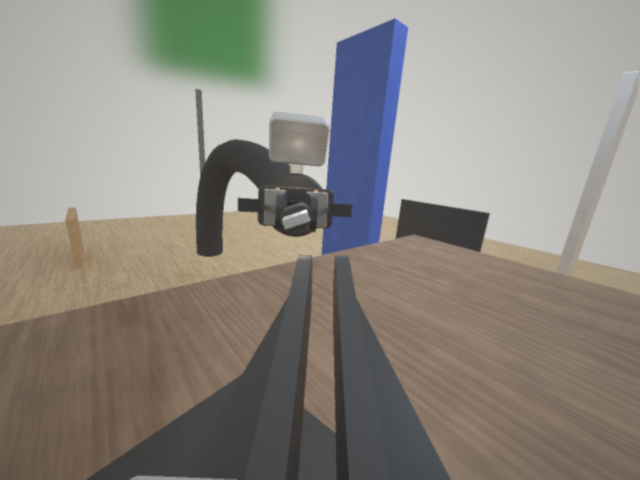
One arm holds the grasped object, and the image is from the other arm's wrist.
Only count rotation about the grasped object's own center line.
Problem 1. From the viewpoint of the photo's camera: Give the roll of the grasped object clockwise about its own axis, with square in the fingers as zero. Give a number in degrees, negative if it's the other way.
-21
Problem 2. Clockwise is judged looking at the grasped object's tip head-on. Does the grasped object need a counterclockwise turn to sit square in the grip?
no
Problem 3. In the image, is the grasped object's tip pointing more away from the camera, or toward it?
toward
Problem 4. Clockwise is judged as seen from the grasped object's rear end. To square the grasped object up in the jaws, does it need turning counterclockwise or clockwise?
counterclockwise
